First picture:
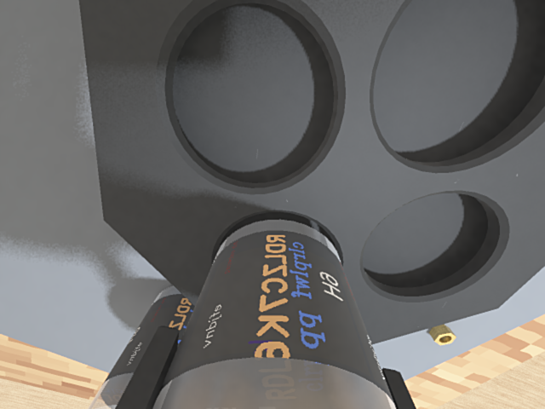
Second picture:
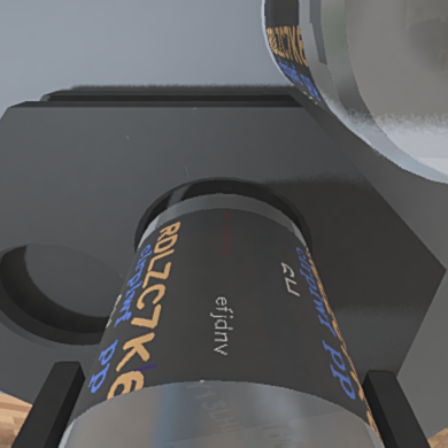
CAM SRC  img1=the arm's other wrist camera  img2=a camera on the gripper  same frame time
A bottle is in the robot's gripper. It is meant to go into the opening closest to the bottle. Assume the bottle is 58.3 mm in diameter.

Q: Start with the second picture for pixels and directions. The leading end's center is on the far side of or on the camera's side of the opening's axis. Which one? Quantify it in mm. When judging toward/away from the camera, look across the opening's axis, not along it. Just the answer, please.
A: far side, 1 mm
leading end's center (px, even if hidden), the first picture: (277, 270)
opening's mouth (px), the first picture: (276, 267)
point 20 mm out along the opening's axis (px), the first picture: (276, 303)
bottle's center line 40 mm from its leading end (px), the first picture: (275, 365)
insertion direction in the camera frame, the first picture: [0.03, -0.44, 0.90]
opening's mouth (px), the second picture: (222, 255)
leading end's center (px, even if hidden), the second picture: (222, 262)
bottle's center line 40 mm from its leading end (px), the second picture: (221, 390)
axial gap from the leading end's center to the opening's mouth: 3 mm
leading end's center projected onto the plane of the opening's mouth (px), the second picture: (222, 256)
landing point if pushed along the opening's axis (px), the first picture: (277, 266)
